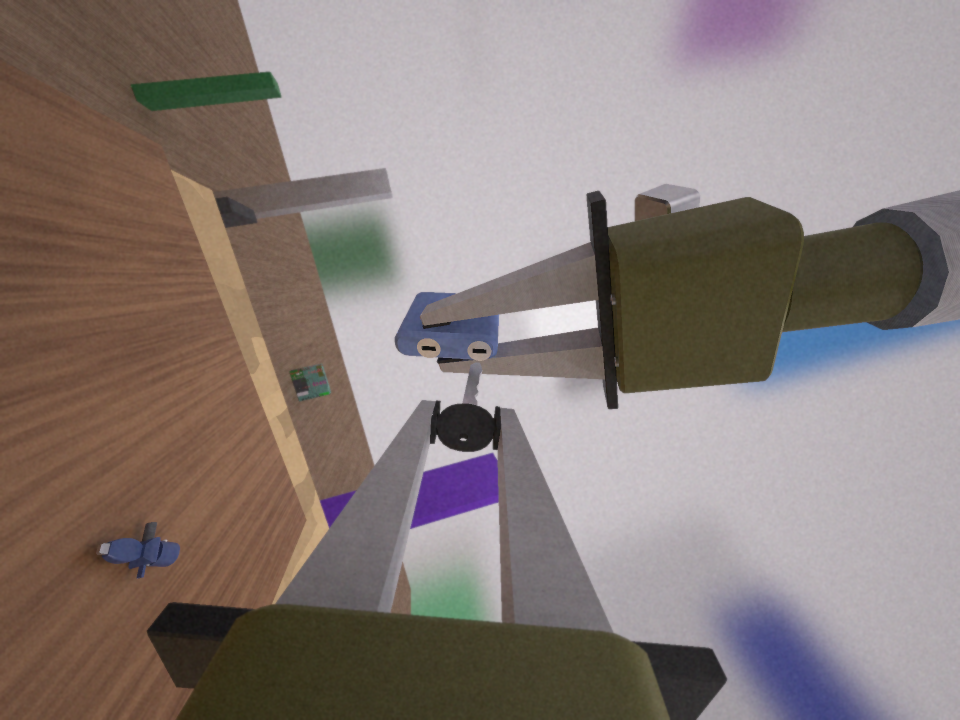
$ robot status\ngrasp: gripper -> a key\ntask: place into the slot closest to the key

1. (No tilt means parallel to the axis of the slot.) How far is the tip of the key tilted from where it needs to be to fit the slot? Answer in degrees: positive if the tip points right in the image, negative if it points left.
+2°
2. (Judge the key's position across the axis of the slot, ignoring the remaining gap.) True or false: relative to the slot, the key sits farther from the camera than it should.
True
